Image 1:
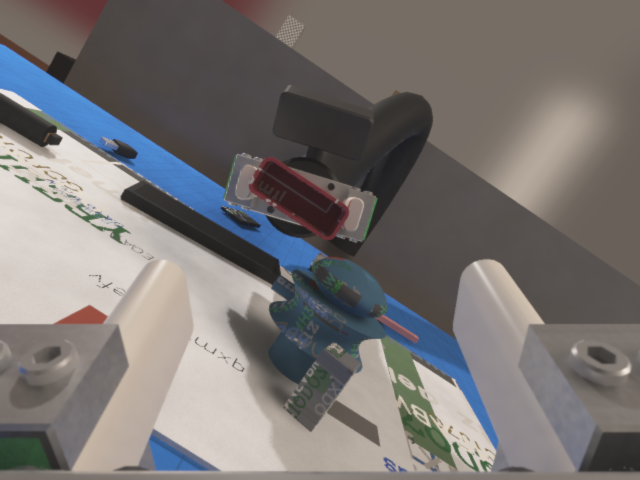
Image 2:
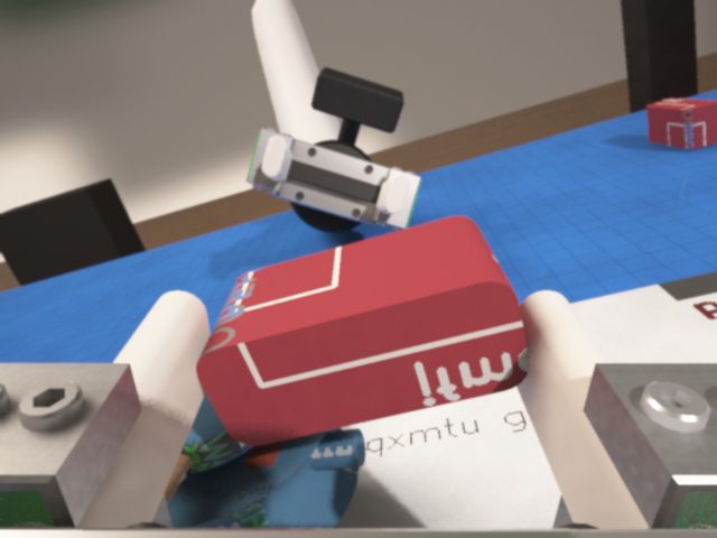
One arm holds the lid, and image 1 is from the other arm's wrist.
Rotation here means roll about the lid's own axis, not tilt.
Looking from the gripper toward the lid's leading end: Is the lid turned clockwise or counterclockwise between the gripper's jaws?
counterclockwise
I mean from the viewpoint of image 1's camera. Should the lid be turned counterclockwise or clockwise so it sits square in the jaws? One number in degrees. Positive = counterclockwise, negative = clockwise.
16
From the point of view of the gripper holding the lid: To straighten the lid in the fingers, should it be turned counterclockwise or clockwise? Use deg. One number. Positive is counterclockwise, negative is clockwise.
-16
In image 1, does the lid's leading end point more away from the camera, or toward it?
toward
